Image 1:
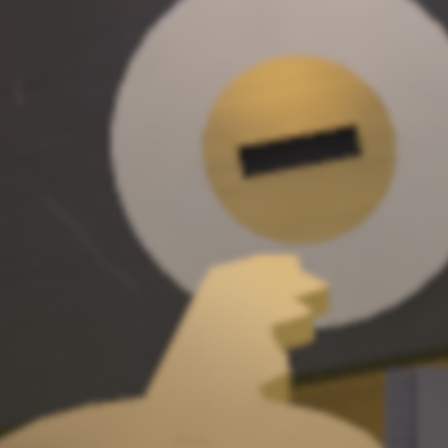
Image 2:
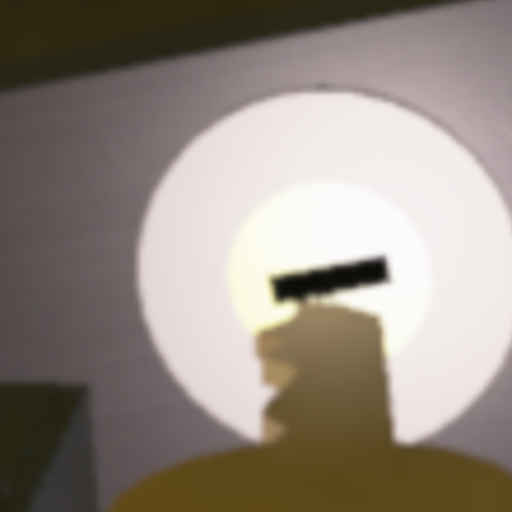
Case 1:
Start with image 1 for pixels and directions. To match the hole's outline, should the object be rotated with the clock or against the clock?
against

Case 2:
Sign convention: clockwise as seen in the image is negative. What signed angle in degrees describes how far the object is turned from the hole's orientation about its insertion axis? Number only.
-11

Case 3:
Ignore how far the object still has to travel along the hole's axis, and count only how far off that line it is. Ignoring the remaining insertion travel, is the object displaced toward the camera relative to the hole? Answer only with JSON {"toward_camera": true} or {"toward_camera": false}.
{"toward_camera": false}

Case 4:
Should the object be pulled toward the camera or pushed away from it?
pulled

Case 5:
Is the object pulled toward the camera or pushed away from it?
pushed

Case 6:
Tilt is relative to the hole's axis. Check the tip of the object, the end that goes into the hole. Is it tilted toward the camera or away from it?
Toward the camera

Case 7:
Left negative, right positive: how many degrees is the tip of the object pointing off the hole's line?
5°

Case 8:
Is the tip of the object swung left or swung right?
It's swung right.
